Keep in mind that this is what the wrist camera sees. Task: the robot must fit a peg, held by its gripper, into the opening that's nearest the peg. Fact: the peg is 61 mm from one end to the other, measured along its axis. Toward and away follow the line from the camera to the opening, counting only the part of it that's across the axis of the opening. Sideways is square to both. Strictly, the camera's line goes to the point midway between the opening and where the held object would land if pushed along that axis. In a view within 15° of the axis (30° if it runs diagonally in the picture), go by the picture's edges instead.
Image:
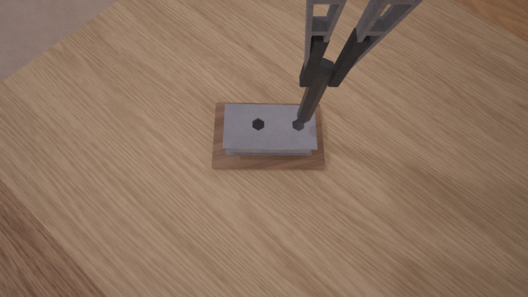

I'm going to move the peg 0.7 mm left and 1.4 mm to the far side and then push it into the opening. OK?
Not yet. Tilt the peg's top 2° right, pivoting on its leading end. Then make that move, and slide it straight in.
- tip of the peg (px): (303, 117)
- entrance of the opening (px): (298, 124)
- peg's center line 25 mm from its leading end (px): (310, 101)
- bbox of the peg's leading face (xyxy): [296, 110, 309, 123]
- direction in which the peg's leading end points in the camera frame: [0.00, 0.29, 0.96]
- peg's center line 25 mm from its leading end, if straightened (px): (311, 101)
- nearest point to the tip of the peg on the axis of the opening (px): (303, 115)
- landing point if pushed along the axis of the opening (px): (298, 126)
